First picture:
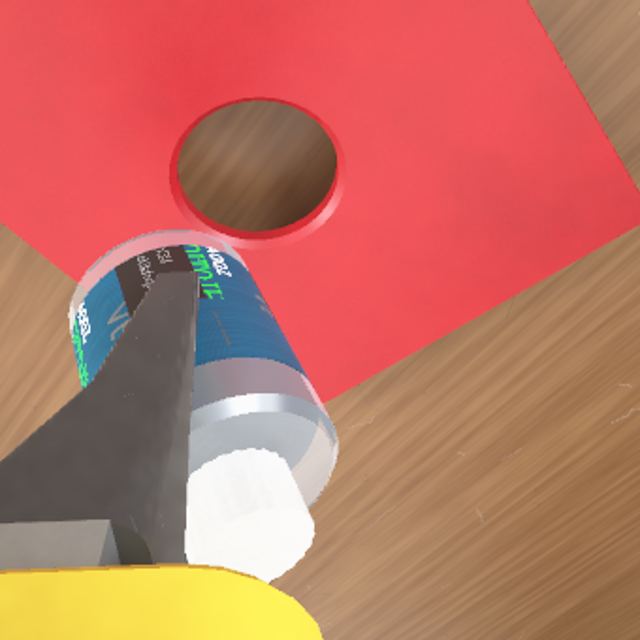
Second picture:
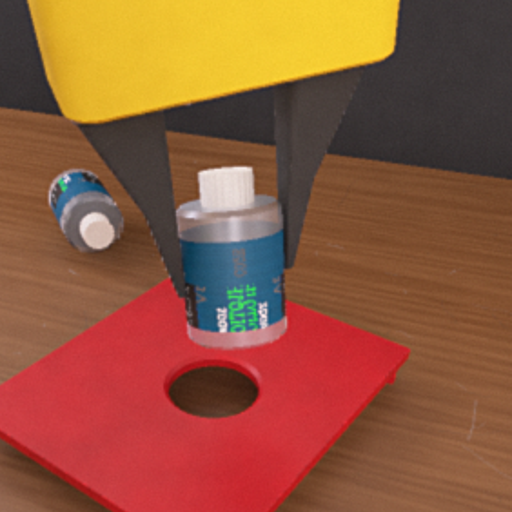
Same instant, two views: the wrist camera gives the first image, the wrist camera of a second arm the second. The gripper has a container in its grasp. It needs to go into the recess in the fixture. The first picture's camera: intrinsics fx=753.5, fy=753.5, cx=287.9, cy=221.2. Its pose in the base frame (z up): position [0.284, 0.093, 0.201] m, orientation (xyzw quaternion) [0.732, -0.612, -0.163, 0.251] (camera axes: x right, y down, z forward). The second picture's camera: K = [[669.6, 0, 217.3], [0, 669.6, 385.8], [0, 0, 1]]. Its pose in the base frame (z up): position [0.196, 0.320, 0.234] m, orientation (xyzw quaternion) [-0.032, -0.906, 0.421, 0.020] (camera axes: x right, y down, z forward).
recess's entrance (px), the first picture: (258, 178)
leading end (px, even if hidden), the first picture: (161, 301)
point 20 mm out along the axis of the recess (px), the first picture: (261, 218)
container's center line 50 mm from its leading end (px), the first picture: (225, 471)
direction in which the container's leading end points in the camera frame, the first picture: [-0.36, -0.52, 0.78]
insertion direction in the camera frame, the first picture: [-0.07, -0.57, 0.82]
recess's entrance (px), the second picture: (213, 384)
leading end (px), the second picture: (237, 333)
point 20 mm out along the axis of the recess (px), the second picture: (213, 352)
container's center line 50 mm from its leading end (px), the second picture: (228, 214)
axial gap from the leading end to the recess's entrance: 47 mm
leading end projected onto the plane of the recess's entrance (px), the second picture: (234, 414)
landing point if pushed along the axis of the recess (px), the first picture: (173, 192)
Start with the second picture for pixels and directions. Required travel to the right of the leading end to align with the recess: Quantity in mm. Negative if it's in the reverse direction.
-11
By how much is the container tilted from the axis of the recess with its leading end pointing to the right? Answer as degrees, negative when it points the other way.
6
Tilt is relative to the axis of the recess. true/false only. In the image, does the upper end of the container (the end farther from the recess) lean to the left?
true
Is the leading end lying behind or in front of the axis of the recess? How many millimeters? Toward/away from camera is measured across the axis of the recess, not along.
in front, 22 mm
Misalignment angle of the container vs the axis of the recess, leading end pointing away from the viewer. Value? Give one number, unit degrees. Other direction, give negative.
-16
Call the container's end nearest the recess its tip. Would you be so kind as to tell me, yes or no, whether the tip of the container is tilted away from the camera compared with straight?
No
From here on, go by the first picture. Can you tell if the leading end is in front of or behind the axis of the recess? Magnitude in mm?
behind, 5 mm
